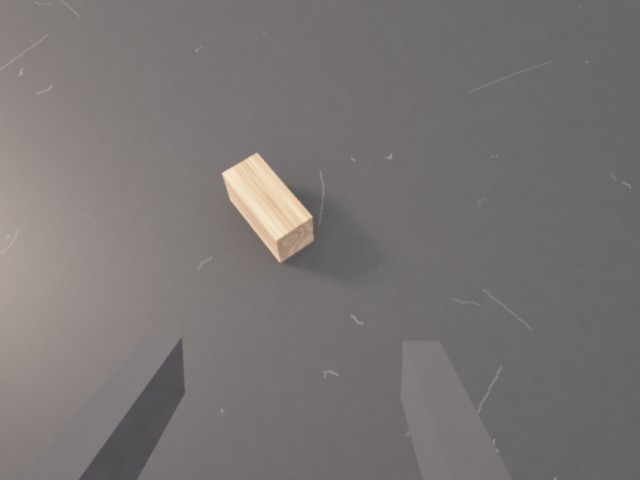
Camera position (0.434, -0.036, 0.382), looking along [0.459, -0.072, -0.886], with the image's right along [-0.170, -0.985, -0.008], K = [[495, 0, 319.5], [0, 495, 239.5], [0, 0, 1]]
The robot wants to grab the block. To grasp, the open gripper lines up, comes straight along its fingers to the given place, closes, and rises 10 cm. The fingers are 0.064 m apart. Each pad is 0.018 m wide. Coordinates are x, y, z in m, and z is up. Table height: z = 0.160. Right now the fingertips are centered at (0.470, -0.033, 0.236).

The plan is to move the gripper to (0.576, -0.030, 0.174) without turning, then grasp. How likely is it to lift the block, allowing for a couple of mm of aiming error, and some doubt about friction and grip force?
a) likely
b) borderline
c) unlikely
a

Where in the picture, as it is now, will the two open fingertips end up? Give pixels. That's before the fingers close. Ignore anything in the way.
(199, 185) and (326, 187)
